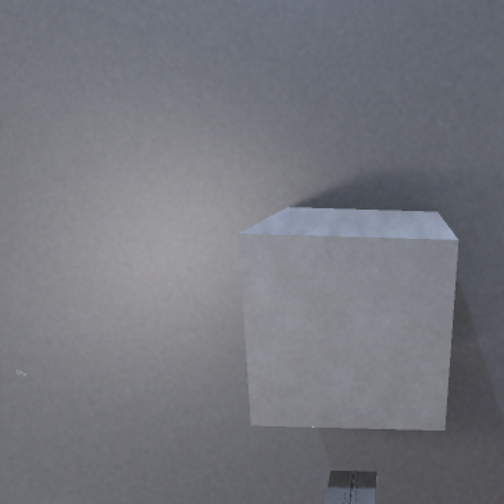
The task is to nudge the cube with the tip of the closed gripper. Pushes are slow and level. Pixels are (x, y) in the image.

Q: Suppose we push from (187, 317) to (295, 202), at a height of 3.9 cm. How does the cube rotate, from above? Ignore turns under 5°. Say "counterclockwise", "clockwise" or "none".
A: clockwise
